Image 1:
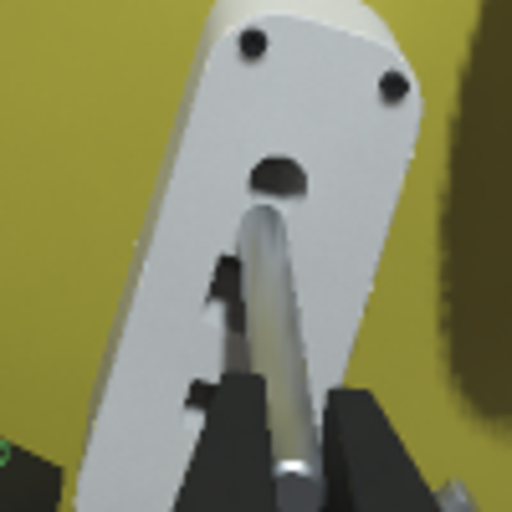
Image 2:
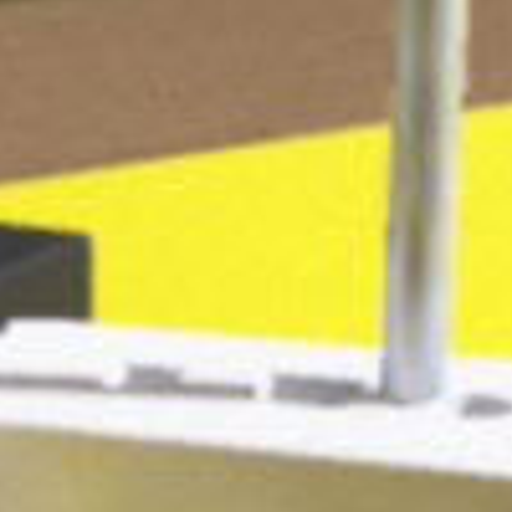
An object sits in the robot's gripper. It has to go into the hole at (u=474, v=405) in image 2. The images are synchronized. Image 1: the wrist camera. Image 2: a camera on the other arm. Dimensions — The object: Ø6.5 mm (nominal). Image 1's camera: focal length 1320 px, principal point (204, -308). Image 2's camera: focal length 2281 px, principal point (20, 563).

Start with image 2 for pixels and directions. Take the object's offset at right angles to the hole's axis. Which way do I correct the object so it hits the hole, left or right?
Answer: right
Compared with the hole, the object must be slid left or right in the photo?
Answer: Right
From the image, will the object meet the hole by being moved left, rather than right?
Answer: No
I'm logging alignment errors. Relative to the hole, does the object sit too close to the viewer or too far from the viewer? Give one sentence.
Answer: It sits too far from the viewer.
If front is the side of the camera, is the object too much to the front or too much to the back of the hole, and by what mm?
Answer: Too much to the back, 1.6 mm.
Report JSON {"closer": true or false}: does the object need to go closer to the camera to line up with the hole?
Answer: {"closer": true}
